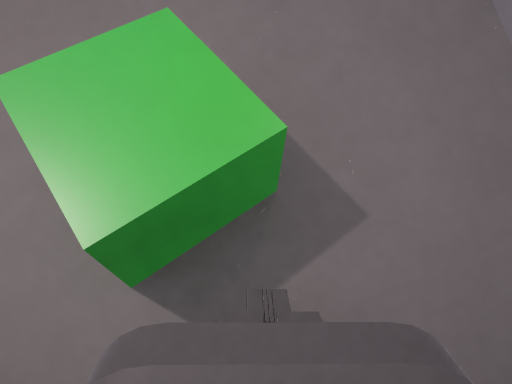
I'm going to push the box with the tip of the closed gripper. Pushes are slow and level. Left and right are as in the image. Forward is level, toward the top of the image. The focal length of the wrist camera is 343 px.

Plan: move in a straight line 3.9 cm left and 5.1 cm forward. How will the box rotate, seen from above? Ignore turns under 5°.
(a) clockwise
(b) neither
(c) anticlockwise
b

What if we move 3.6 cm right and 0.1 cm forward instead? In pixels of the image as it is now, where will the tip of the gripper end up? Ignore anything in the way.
[341, 297]

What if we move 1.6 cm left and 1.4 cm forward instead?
[233, 270]

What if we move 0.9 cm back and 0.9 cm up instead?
[267, 316]
